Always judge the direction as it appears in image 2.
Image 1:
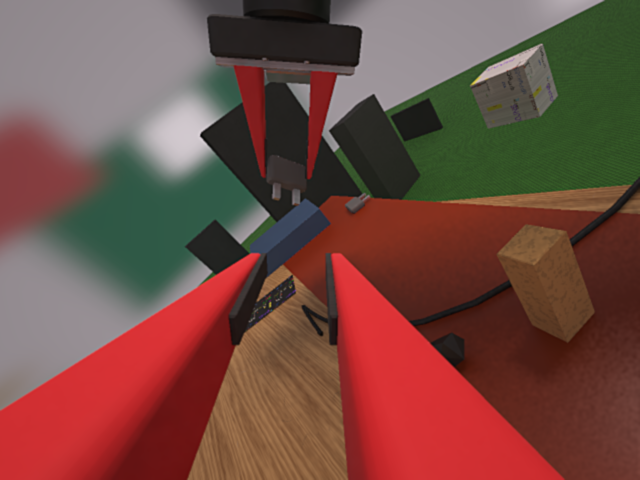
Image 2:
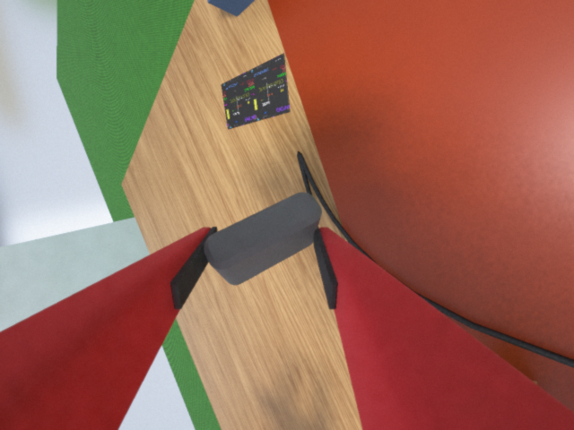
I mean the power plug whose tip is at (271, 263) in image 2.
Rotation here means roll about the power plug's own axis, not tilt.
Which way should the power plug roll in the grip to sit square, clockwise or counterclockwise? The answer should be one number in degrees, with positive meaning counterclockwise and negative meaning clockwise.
-29

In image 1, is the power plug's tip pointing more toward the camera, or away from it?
toward
